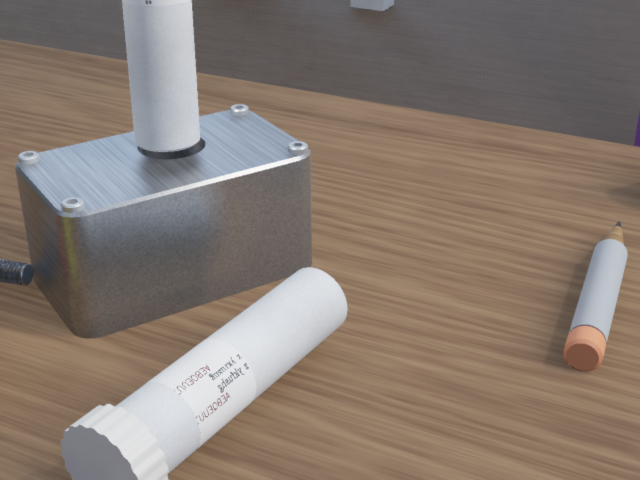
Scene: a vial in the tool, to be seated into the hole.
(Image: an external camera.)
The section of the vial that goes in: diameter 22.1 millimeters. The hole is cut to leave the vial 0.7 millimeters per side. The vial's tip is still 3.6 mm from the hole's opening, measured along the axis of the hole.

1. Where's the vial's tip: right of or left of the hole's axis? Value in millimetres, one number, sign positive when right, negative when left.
-1.2
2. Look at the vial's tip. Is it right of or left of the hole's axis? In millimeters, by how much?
left, 1.2 mm
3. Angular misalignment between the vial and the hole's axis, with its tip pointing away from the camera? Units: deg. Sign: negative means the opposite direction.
-4
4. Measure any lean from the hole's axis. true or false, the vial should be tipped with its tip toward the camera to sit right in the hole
false
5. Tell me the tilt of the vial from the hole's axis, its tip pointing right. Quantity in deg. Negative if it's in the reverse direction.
-1
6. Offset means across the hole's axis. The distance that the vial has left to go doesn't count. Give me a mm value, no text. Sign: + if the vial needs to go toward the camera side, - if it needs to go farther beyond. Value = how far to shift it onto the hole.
-5.2
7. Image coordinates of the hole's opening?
[171, 145]
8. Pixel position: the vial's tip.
[167, 142]
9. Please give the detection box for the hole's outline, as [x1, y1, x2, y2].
[137, 132, 205, 159]
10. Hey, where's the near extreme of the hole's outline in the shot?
[172, 159]
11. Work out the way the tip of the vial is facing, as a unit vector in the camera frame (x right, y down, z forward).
[0.01, 0.91, 0.42]
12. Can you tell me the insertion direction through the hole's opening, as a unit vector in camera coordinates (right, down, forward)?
[0.01, 0.88, 0.48]
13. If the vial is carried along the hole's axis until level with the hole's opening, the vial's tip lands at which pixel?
[168, 151]
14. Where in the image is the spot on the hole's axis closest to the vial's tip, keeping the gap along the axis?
[170, 135]
